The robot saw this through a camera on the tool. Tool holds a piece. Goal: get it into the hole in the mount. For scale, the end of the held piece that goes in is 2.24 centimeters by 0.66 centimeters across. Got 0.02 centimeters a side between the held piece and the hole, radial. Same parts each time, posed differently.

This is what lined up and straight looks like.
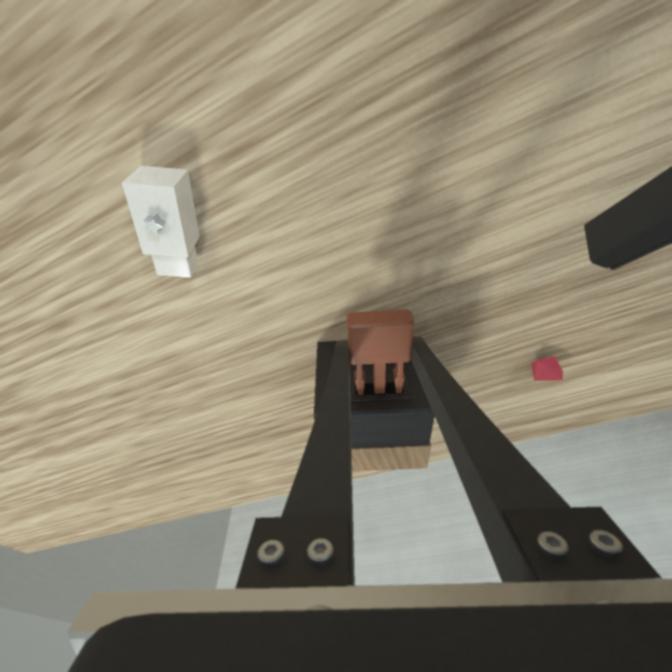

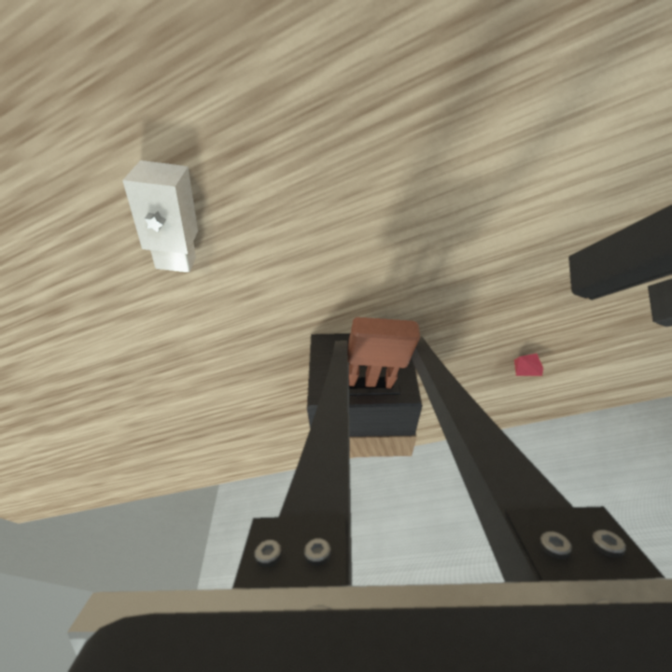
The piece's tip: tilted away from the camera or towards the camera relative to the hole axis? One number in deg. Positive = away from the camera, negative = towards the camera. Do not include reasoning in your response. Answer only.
8
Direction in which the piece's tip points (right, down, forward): [-0.07, 0.57, 0.82]

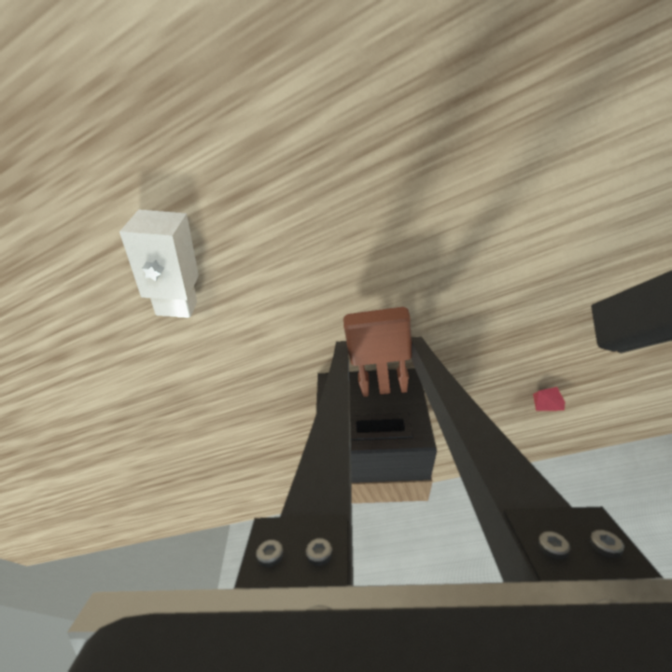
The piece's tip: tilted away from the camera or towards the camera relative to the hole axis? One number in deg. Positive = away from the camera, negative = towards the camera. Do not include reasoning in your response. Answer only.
-1
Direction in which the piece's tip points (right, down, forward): [0.16, 0.74, 0.65]

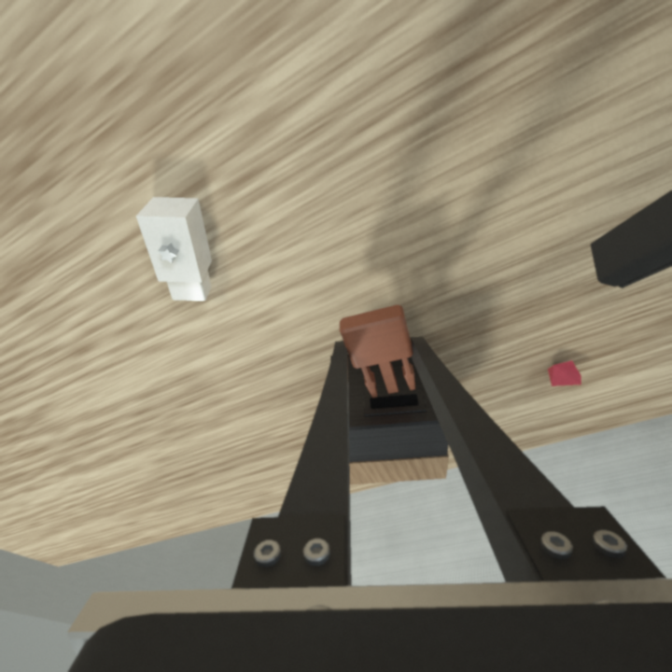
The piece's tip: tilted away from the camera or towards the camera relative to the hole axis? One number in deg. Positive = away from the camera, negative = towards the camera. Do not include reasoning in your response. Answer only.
-1
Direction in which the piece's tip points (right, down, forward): [0.30, 0.72, 0.62]

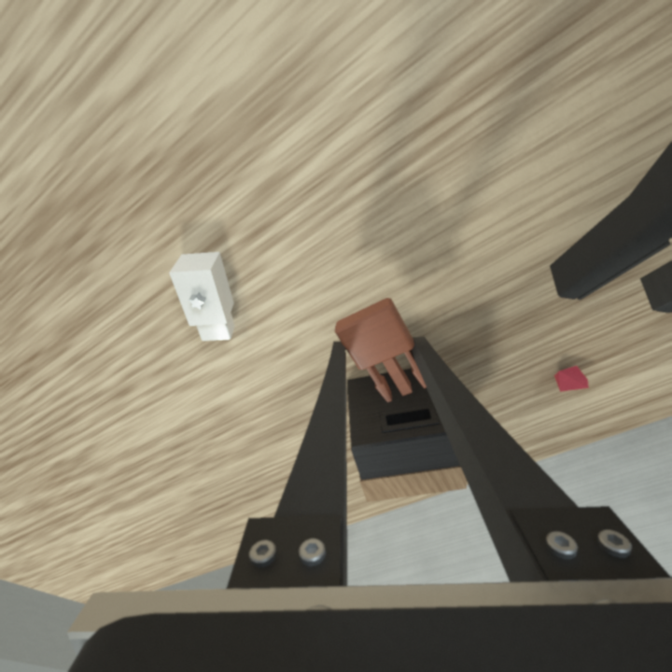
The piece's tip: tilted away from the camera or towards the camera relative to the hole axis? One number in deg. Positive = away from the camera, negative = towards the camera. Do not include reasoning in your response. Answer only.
-8
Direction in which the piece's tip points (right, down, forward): [0.50, 0.76, 0.42]

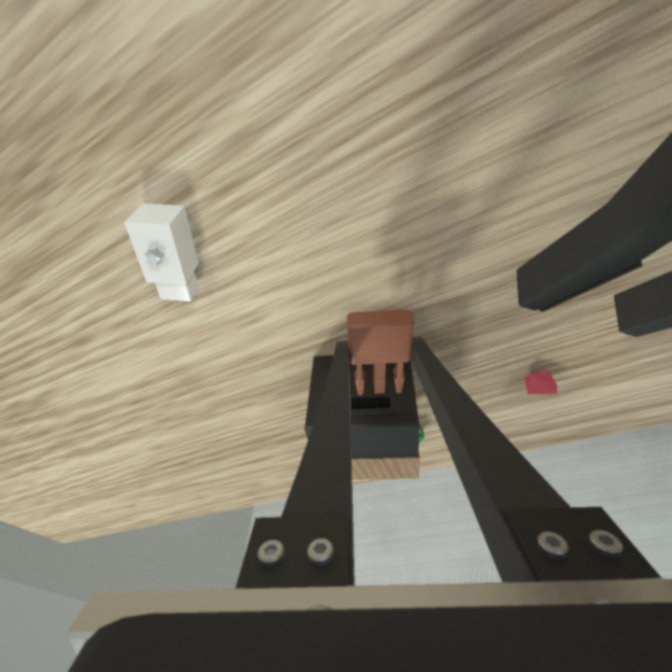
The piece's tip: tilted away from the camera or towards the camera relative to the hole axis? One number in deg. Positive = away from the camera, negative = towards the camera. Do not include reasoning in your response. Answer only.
0
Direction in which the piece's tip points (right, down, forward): [0.07, 0.73, 0.68]

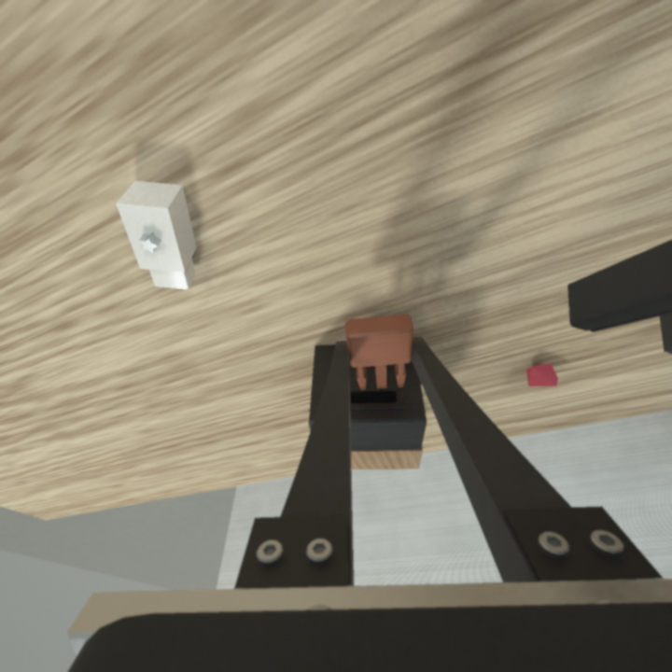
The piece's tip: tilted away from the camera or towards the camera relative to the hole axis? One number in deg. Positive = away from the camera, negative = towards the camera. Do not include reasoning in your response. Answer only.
4
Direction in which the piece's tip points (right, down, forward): [0.12, 0.62, 0.78]

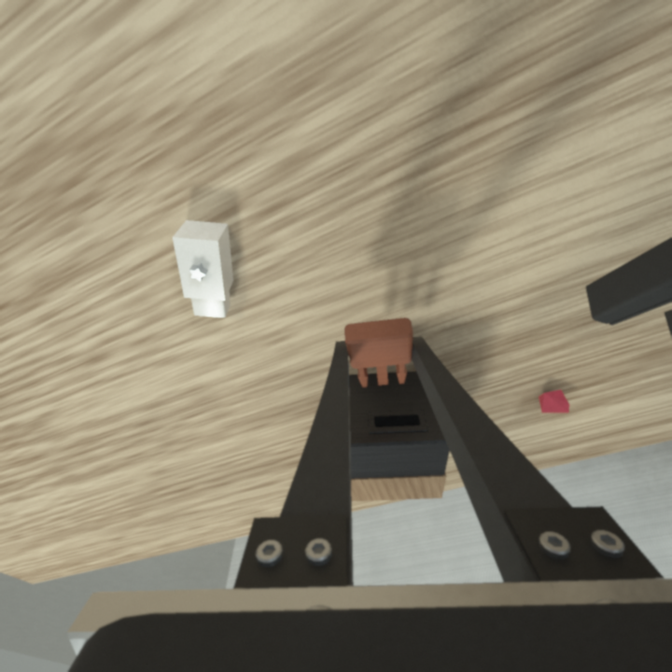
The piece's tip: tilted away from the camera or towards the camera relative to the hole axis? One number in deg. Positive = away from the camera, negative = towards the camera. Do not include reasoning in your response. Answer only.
19
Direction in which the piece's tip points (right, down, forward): [0.15, 0.53, 0.84]
